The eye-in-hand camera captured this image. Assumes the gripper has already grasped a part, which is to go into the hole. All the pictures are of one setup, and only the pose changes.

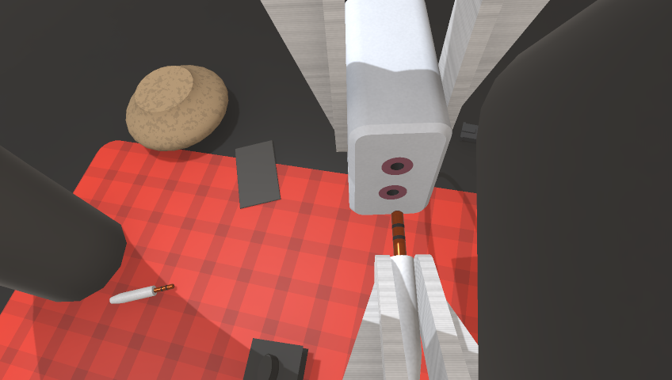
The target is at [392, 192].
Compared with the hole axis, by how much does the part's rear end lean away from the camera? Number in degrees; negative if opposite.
2.4
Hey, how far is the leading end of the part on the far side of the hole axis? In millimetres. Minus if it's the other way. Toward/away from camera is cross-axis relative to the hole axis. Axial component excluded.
-3.7
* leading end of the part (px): [397, 212]

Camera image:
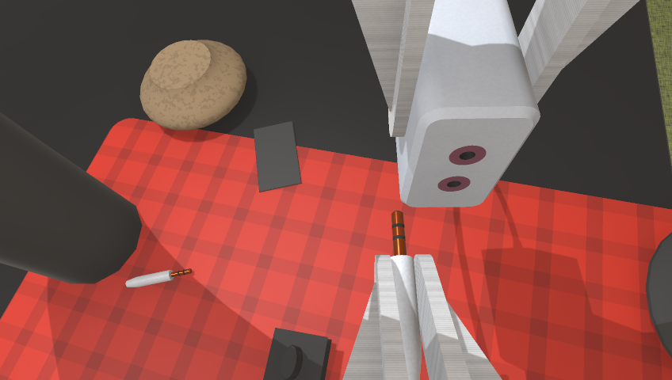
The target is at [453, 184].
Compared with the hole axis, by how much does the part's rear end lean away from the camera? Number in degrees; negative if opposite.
0.0
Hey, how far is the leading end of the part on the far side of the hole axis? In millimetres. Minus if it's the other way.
4.7
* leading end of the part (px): [397, 212]

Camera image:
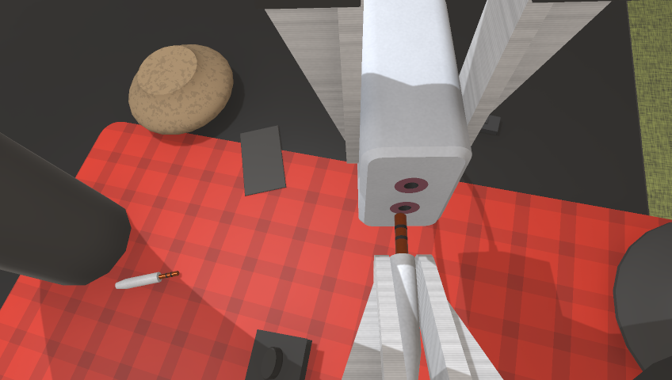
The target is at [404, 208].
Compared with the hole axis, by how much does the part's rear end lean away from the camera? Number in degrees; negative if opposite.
-8.2
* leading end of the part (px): [400, 214]

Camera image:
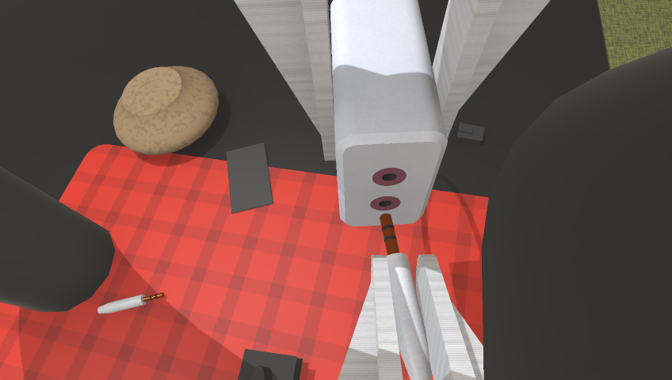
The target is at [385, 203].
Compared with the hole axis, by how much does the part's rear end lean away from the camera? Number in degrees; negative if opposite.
-4.6
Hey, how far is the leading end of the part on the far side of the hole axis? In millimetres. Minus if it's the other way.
3.3
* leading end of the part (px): [385, 215]

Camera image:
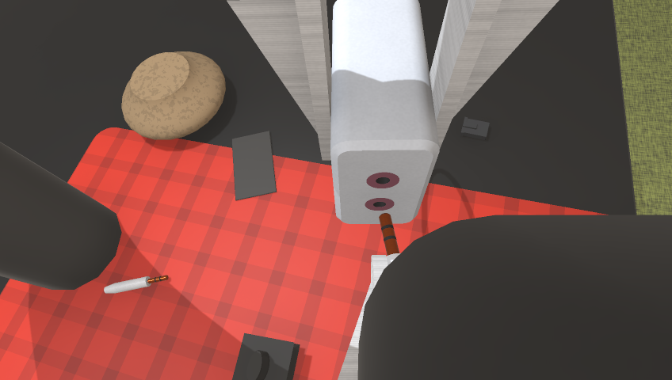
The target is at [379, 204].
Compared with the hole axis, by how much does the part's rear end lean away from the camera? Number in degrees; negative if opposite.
-5.5
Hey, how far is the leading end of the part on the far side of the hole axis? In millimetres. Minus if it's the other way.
-0.1
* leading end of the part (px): [384, 215]

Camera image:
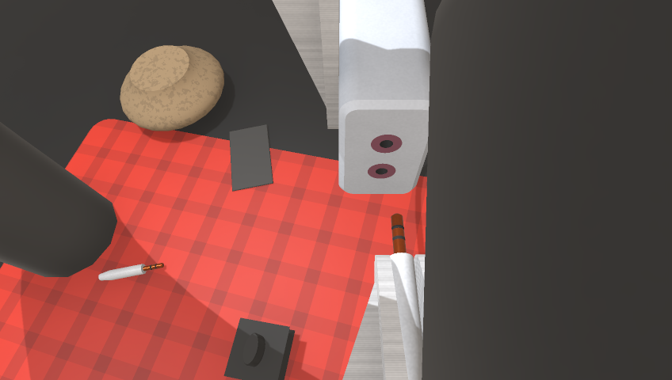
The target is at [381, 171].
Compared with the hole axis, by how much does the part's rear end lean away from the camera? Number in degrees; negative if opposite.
-7.5
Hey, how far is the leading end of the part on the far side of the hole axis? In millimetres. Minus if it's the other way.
0.6
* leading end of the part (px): [396, 215]

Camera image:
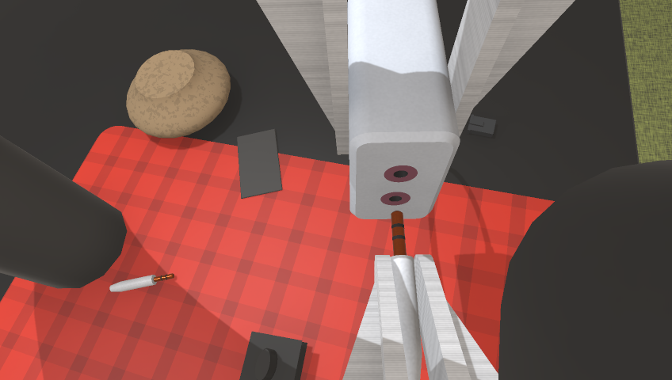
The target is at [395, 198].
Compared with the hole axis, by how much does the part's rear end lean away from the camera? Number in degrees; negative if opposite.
-0.3
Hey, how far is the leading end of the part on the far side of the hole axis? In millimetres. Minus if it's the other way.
-0.1
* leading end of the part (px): [396, 212]

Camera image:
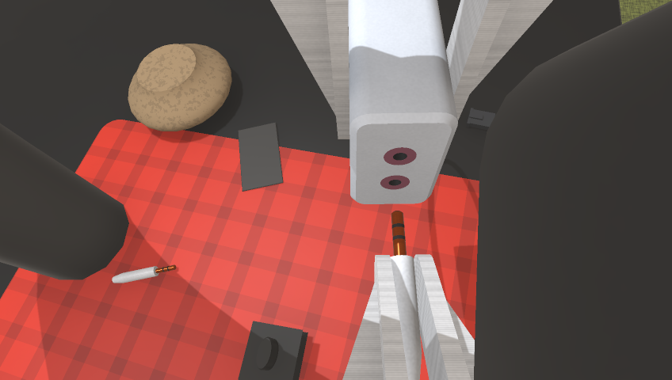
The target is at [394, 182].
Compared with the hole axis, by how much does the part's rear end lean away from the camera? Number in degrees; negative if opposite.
0.0
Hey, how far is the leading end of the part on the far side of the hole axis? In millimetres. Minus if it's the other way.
0.0
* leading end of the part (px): [397, 212]
